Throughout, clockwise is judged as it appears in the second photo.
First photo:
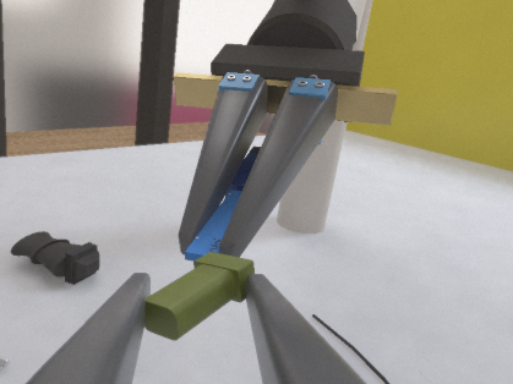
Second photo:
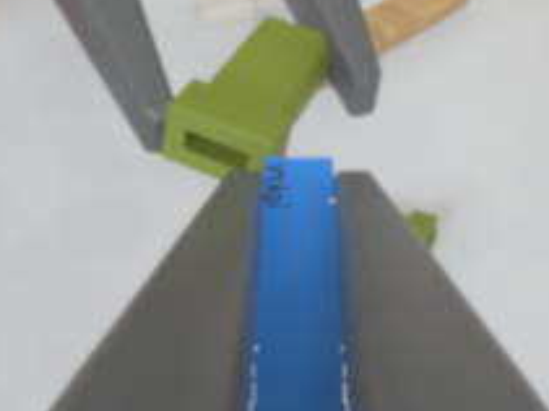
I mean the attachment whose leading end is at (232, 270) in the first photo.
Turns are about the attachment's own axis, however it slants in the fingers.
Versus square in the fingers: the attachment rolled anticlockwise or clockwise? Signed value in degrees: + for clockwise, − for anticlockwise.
10

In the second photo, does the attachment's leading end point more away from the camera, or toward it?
toward
